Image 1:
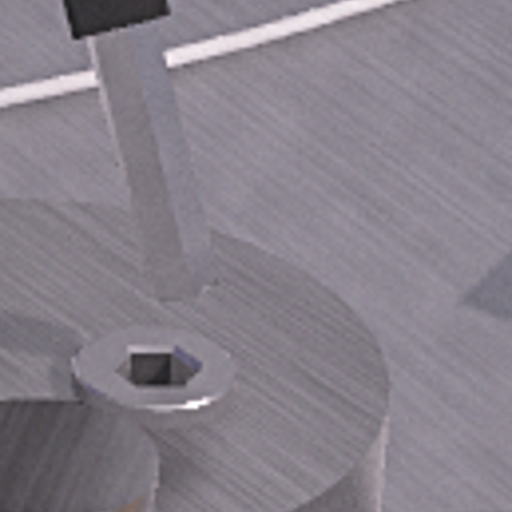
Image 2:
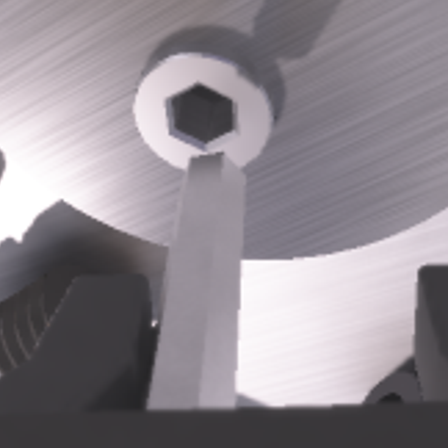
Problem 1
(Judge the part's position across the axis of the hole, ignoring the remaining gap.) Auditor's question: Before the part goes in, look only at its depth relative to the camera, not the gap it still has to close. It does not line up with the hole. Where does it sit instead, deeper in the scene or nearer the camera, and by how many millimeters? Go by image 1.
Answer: Deeper in the scene, 3.1 mm

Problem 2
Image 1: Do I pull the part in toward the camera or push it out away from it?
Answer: Pull it in toward the camera, 3.1 mm.

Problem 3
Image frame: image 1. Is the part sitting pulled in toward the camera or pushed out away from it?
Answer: Pushed out away from the camera, 3.1 mm.

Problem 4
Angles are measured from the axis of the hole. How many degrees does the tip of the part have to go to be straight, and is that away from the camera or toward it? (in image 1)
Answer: 3°, away from the camera

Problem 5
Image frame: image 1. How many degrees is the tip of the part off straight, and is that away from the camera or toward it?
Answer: 3°, toward the camera

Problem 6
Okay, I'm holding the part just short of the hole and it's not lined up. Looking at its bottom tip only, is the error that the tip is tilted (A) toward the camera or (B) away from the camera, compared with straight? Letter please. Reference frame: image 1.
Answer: A

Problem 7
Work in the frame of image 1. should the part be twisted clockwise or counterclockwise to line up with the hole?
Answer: counterclockwise

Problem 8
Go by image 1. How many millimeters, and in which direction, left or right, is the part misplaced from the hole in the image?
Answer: 3.1 mm, right

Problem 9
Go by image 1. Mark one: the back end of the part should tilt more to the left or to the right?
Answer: right

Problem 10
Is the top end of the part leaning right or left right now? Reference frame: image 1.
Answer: Left
